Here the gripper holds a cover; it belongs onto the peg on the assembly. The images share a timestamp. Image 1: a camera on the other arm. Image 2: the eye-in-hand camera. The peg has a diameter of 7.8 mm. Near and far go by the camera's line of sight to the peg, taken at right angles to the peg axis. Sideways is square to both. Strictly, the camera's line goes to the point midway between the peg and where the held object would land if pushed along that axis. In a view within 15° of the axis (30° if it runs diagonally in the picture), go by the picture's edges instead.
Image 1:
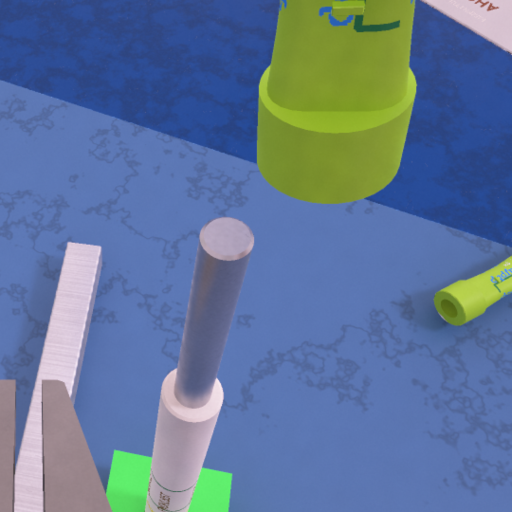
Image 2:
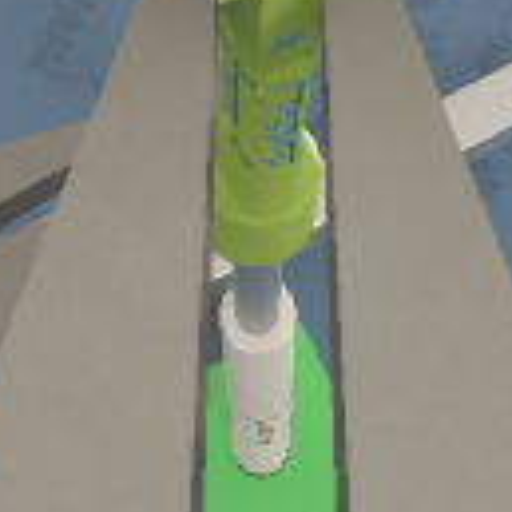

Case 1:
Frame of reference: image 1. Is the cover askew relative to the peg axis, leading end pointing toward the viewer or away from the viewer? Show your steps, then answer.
Leading end at (326, 158)
10 mm back along its center line: (335, 86)
If it were straight, that would be at (349, 94)
The difference has a component of 6.5 px away from the viewer
At about 6.88 px/mm, that's 6.5 / 6.88 = 0.9 mm
Its top leans asin(0.9 / 10) = 5° that way, so its leading end points toward the viewer
Final answer: Toward

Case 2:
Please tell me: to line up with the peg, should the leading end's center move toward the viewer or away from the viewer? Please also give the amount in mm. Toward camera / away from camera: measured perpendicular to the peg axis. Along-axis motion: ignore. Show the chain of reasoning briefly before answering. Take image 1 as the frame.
Image 1: leading end at (326, 158), peg at (227, 236)
Image 2: leading end at (253, 208), peg at (254, 196)
Let g be the gap along the axis, d the offset away from image 1's camera, and s the offset to the right in image 1
s ≈ 9.1 mm
In image 1 it looks 10.9 mm out along the axis: 0.58 g + 0.81 d - 0.06 s = 10.9
In image 2 it looks -0.2 mm across the axis (right is positive): 0.96 d + 0.28 s = -0.2
Solving: g = 23.7 mm, d = -2.9 mm
Final answer: Away, 2.9 mm

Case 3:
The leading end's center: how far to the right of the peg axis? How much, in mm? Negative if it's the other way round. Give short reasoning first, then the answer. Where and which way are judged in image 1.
Leading end at (326, 158), peg at (227, 236)
Gap along the axis ≈ 23.7 mm
Pushed straight on, it lands at (286, 268)
Its miss has a component of 65.6 px to the right
Scale that way ≈ 7.23 px/mm
Offset = 65.6 / 7.23 = 9.1 mm
Final answer: 9.1

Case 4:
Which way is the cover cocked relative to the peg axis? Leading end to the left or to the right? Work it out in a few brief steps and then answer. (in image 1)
Leading end at (326, 158)
10 mm back along its center line: (335, 86)
If it were straight, that would be at (349, 94)
The difference has a component of 15.6 px to the left
At about 10.15 px/mm, that's 15.6 / 10.15 = 1.5 mm
Its top leans asin(1.5 / 10) = 9° that way, so its leading end points to the right
Final answer: Right
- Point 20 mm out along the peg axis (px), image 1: (247, 144)
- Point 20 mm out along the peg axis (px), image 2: (253, 144)
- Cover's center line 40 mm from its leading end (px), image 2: (267, 16)
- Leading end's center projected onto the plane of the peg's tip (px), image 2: (255, 266)
